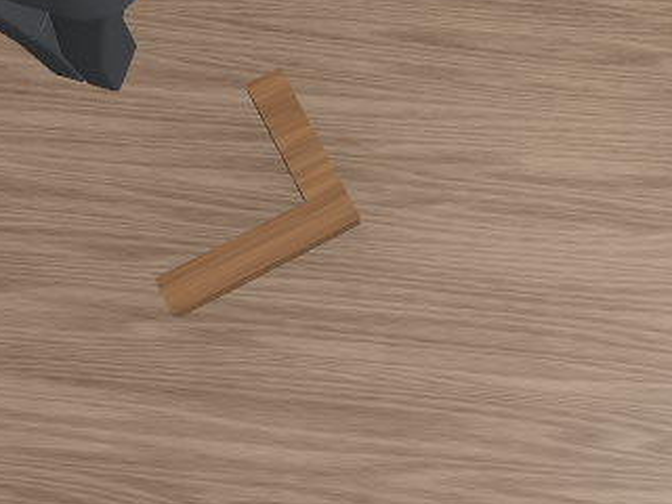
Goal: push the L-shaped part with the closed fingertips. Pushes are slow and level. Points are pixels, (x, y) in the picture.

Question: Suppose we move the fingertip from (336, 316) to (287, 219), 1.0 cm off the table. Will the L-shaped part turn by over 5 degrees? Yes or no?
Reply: No

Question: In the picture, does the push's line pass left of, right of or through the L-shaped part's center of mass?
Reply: Through it

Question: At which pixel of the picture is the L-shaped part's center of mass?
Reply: (274, 204)

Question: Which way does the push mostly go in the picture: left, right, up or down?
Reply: up
